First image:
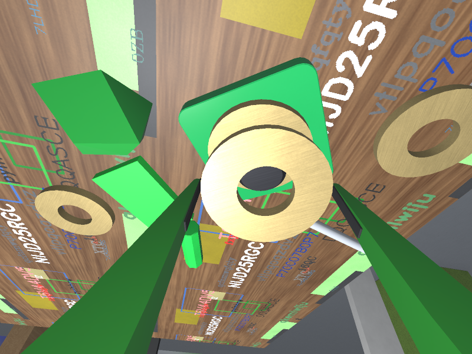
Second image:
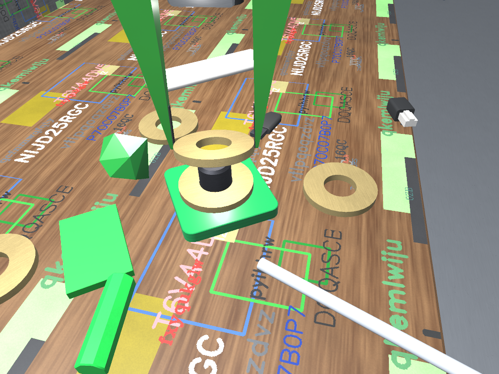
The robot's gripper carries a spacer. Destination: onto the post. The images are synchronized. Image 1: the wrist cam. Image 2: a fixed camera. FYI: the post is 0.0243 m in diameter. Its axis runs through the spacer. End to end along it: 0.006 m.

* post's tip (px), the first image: (261, 176)
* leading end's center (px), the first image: (264, 185)
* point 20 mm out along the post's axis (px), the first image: (263, 208)
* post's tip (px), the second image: (213, 161)
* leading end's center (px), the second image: (214, 150)
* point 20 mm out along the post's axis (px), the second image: (211, 138)
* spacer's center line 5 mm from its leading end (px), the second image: (213, 144)
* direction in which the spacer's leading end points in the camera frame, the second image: [0.03, 0.88, 0.47]
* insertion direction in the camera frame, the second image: [0.02, 0.73, 0.68]
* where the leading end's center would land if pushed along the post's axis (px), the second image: (215, 160)
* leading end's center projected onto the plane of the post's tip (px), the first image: (263, 173)
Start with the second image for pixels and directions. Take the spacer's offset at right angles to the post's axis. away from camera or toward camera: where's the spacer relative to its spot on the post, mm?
away from camera, 1.6 mm
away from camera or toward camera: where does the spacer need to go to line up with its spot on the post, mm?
toward camera, 1.6 mm
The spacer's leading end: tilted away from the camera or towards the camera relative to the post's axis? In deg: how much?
towards, 15°
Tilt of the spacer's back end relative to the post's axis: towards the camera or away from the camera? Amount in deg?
away, 15°
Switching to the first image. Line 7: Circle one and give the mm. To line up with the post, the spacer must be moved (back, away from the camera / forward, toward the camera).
Back, away from the camera, 1.7 mm
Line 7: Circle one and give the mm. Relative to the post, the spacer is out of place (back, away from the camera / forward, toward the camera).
Forward, toward the camera, 1.7 mm
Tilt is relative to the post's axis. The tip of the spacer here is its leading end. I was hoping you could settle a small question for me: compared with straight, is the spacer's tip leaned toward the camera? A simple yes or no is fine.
No
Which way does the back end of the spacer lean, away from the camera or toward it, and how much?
Toward the camera, 15 degrees.
